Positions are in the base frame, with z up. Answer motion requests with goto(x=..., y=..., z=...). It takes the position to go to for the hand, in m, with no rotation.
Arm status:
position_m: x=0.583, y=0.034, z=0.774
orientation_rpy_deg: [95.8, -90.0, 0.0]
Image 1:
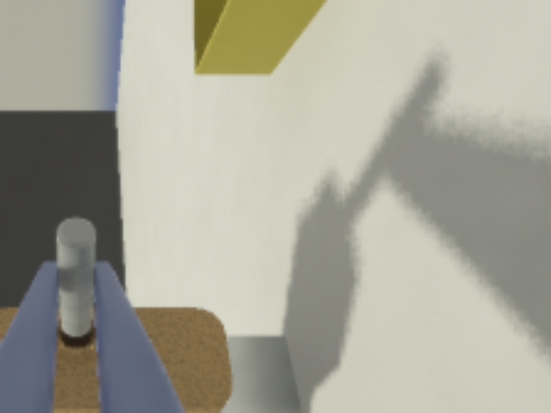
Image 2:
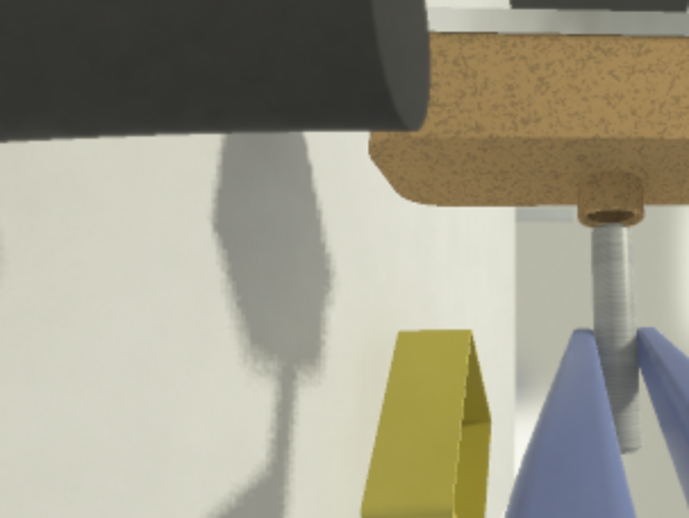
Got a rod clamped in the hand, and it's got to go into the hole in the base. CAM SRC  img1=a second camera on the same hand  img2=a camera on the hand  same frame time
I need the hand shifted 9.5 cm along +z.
goto(x=0.583, y=0.034, z=0.869)
